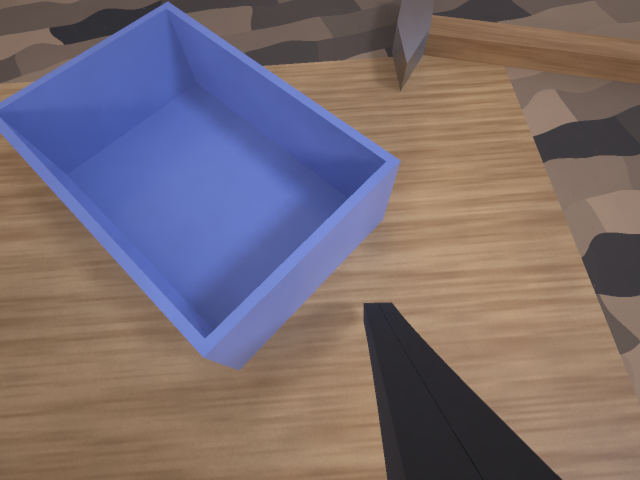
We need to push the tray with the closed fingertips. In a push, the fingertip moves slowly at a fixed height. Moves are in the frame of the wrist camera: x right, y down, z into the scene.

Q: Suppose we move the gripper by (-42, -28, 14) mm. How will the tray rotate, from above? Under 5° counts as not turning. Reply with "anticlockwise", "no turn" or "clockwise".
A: no turn
